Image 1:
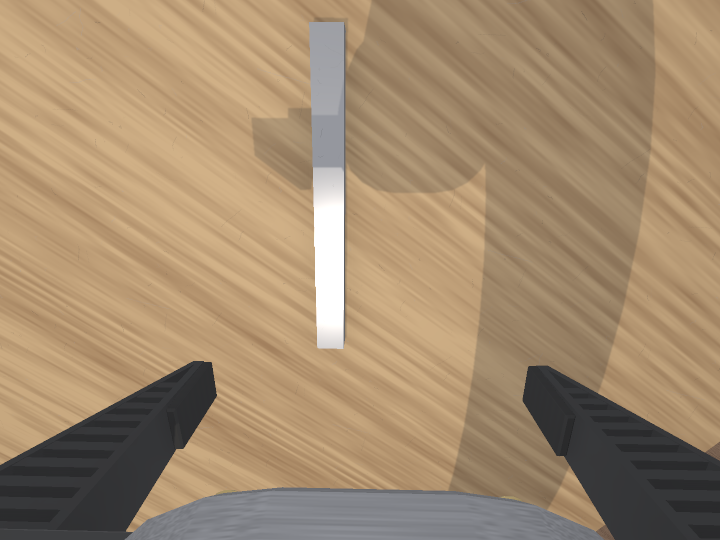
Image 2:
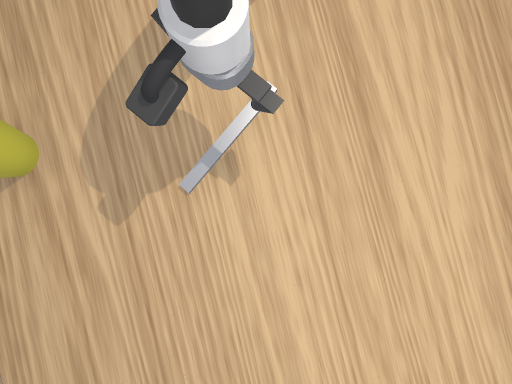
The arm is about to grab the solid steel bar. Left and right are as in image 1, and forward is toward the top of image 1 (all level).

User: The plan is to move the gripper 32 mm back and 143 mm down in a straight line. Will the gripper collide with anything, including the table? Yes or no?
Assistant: Yes
